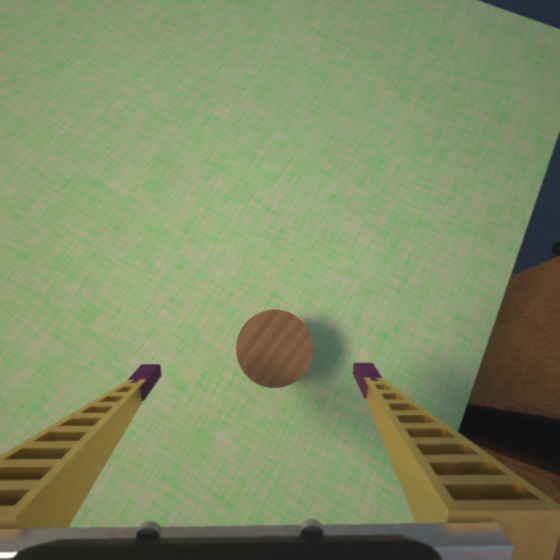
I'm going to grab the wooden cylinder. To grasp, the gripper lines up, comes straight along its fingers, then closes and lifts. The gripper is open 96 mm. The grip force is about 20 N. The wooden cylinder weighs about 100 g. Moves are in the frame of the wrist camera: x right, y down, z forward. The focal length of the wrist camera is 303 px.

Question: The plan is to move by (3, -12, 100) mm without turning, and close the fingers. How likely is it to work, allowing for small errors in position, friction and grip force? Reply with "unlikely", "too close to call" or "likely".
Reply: too close to call

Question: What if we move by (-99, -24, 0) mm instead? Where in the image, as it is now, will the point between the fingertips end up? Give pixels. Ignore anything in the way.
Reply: (60, 321)

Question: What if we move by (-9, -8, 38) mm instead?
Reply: (247, 339)
